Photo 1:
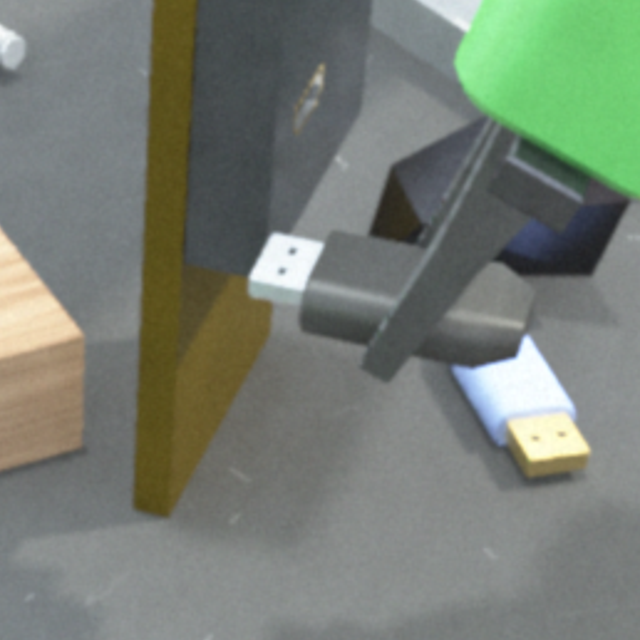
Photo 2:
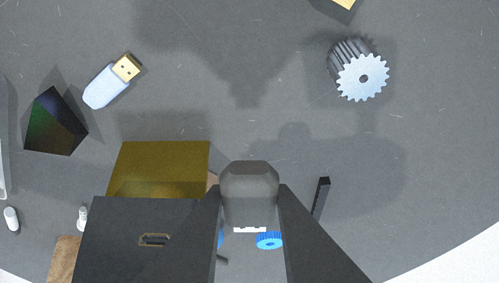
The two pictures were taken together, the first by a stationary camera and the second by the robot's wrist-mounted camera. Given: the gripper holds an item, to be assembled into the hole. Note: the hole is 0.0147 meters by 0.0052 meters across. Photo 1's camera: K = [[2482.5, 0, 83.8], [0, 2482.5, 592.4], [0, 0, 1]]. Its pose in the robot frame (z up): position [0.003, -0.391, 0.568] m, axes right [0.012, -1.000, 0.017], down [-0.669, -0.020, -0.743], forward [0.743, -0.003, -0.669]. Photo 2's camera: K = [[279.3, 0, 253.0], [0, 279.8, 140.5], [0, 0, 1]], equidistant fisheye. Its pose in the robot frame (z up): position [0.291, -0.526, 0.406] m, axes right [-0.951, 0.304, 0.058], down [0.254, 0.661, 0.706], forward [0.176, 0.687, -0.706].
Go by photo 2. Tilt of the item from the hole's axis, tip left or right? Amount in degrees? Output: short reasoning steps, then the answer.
Tip at (249, 227)
30 mm back along its center line: (249, 189)
If it were straight, that would be at (252, 189)
The difference has a component of 2.7 px left
At about 2.7 px/mm, that's 2.7 / 2.7 = 1.0 mm
Its back end leans asin(1.0 / 30) = 2° that way, so its tip points right
=> Right, 2 degrees

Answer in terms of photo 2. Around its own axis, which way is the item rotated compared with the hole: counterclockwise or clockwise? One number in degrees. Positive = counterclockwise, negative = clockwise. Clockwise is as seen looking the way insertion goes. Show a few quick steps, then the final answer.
Across its tip, its midline runs from (234, 227) to (265, 227)
Matched to the hole, that would run from (234, 228) to (265, 227)
So it's rolled about 2° clockwise
=> -2

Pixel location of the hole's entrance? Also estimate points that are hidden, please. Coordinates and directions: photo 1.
(308, 102)

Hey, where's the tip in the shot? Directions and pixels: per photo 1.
(259, 267)

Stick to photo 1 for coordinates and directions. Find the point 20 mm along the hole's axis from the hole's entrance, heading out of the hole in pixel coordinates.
(423, 126)

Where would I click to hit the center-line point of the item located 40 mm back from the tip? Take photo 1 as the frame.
(512, 322)

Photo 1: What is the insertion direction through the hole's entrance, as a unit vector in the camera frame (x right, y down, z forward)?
[-0.93, -0.25, 0.25]

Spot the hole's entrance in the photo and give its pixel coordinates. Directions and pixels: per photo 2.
(155, 239)

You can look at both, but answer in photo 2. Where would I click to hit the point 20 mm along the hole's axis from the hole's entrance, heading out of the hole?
(144, 219)

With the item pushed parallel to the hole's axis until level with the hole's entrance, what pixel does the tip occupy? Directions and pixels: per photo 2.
(249, 233)

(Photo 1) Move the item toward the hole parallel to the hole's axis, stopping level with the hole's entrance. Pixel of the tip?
(223, 259)

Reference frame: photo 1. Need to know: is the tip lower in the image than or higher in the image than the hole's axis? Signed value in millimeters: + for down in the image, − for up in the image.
27.3

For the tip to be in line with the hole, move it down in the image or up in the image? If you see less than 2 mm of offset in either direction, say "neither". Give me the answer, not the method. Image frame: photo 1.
Up

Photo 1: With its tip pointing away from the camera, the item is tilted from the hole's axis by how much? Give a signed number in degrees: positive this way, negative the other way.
-2

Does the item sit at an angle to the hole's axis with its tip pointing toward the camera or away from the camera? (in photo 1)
Toward
